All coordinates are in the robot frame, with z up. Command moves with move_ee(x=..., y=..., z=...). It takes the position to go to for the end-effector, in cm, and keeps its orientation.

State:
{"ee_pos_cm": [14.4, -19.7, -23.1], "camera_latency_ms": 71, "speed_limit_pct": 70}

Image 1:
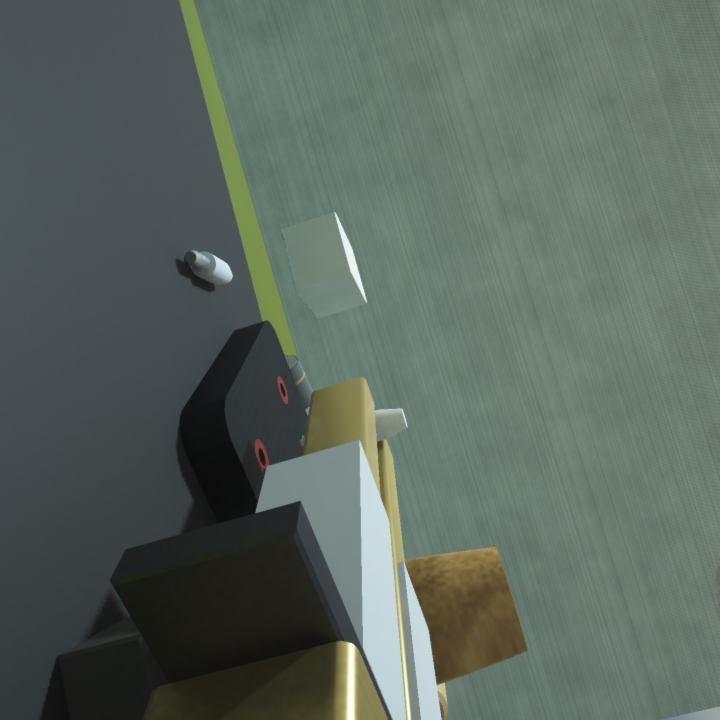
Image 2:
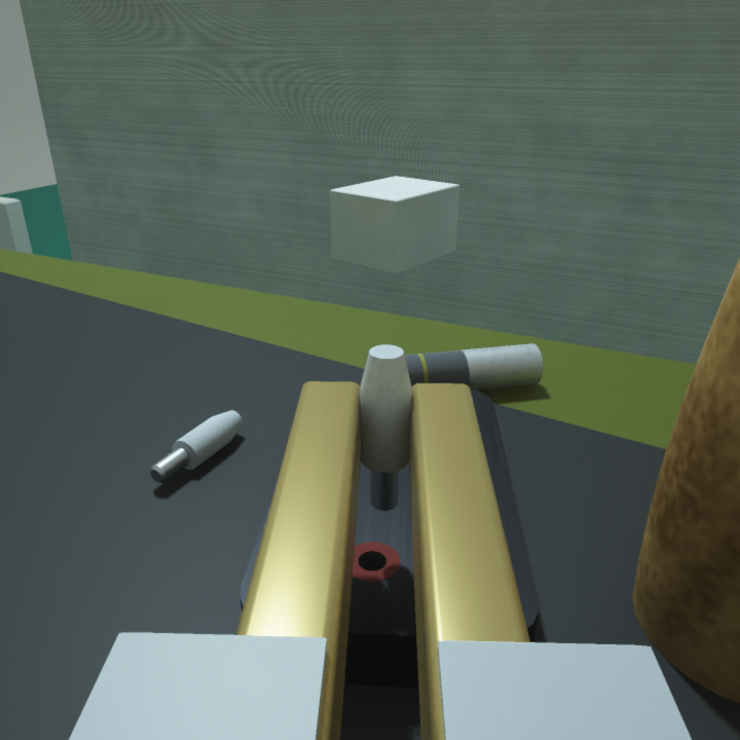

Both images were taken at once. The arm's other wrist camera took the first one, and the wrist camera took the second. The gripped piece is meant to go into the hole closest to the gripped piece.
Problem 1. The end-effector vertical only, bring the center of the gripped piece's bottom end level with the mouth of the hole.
move_ee(x=14.4, y=-19.7, z=-24.3)
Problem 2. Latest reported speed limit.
70%
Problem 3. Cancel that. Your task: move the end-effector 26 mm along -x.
move_ee(x=11.8, y=-19.7, z=-23.1)
